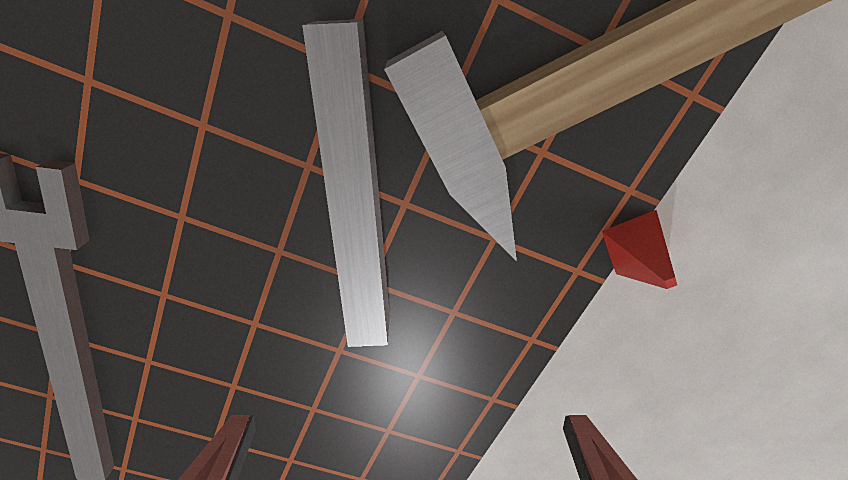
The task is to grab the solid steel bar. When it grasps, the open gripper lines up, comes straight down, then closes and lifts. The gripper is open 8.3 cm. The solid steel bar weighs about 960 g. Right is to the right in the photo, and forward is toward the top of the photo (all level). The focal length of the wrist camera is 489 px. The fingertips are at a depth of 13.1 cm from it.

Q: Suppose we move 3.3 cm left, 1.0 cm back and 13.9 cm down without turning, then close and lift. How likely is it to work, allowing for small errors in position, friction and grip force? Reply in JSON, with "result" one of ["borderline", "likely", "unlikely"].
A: {"result": "borderline"}
